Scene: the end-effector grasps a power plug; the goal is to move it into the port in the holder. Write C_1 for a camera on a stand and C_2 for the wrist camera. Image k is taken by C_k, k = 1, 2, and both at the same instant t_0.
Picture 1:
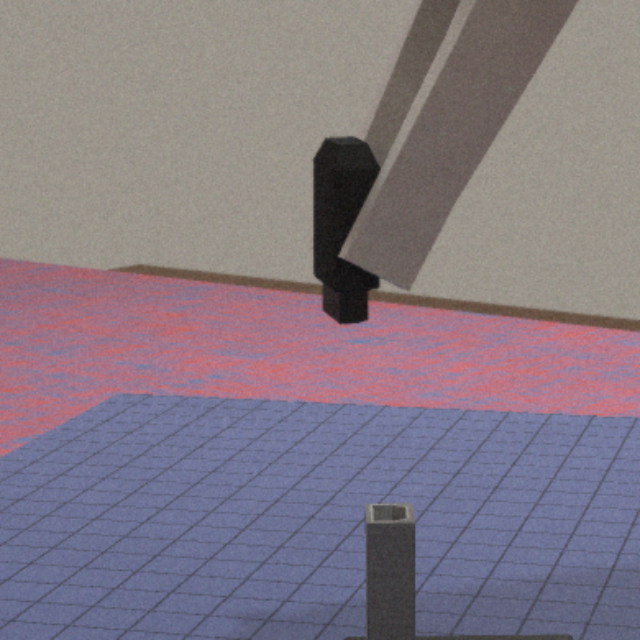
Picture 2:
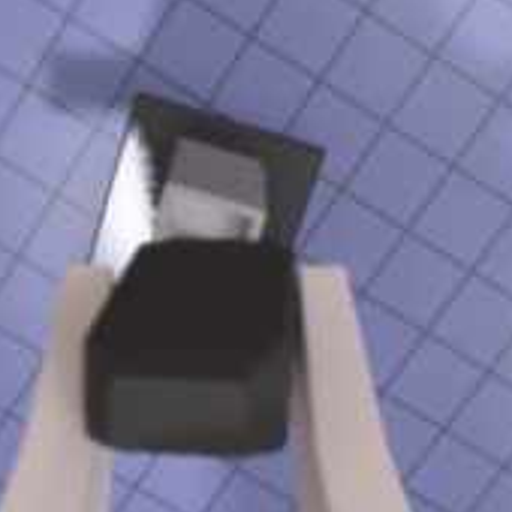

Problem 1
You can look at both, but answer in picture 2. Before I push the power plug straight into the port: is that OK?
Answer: No. Tilt the power plug's rear end 4° right, pivoting on its tip. Twist it 17° clockwise, as seen from its rear end. Shift the power plug 2.9 mm left and 10.7 mm farther from the camera. Then guide it straight in.
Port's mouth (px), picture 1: x=389, y=513
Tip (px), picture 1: x=346, y=316
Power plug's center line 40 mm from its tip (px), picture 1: x=346, y=167
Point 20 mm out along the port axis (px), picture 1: x=389, y=440
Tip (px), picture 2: x=221, y=267
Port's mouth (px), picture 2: x=207, y=228
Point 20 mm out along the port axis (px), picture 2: x=203, y=261
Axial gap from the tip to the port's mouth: 53.6 mm
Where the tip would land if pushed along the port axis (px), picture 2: x=227, y=175
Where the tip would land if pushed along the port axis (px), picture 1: x=348, y=512
